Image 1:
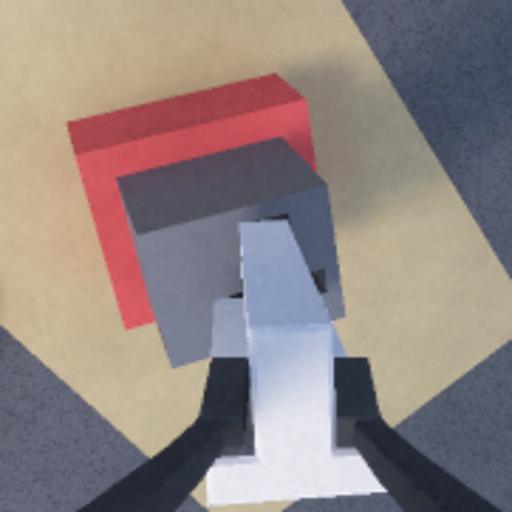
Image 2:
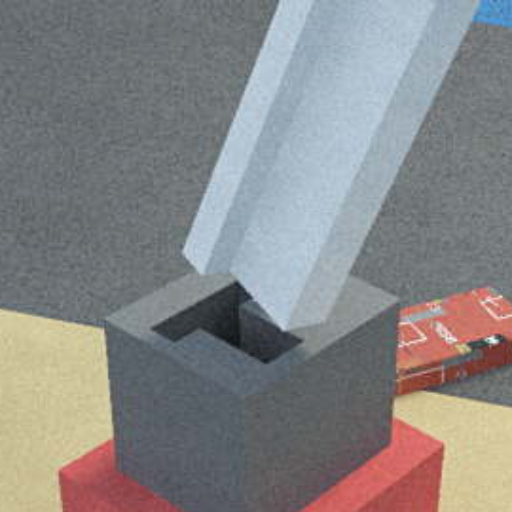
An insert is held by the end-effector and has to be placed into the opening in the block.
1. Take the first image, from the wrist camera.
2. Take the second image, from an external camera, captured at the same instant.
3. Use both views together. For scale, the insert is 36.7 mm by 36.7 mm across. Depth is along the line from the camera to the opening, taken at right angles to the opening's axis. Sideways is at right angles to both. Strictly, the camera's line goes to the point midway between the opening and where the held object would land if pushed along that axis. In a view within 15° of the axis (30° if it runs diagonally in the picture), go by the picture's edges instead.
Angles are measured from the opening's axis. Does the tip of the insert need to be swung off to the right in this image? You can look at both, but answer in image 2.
Yes.
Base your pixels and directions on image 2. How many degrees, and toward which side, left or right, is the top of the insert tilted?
19 degrees, right
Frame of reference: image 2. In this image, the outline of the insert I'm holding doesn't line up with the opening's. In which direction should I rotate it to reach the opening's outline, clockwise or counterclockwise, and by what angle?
Counterclockwise, 9°.
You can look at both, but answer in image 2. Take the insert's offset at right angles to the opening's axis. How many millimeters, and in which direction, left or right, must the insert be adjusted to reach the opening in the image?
7.8 mm, left
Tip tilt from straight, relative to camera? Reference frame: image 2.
4° away from the camera.
